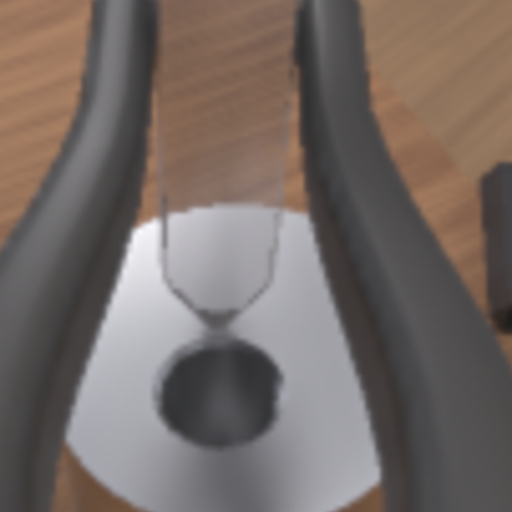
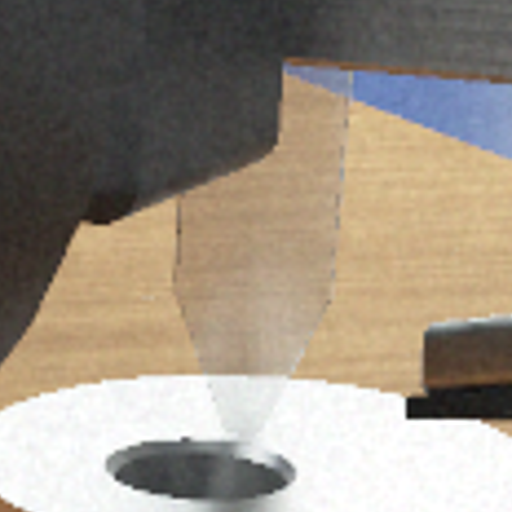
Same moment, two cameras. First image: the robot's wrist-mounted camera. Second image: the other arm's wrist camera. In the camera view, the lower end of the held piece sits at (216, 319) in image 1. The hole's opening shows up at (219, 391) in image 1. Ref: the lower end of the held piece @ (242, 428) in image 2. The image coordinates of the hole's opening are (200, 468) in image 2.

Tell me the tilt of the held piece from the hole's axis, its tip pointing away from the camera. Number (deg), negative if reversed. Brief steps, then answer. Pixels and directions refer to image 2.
If it were straight, the held piece would be seen about 72° from end-on
It's seen about 73° from end-on
Its tail end leans 73 - 72 = 1° farther from the camera, so its tip points closer to the camera
Answer: -1
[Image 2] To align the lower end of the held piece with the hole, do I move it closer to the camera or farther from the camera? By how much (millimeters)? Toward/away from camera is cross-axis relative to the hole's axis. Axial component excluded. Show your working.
Image 2: tip at (242, 428), hole at (200, 468)
Image 1: tip at (216, 319), hole at (219, 391)
Let g be the gap along the axis, d the offset away from image 2's camera, and s the offset to the right in image 2
s ≈ 3.9 mm
In image 2 it looks 4.4 mm out along the axis: 0.95 g + 0.32 d = 4.4
In image 1 it looks 11.1 mm out along the axis: 0.48 g + 0.81 d + 0.32 s = 11.1
Solving: g = 0.7 mm, d = 11.8 mm
Answer: closer, 11.8 mm
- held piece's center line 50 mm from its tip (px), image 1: (224, 91)
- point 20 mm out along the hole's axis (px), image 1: (220, 319)
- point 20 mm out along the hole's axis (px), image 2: (210, 271)
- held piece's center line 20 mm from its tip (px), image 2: (256, 240)
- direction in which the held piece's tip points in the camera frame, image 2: [-0.03, 0.94, 0.34]
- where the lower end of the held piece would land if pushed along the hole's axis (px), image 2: (241, 434)
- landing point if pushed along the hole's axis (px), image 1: (216, 321)
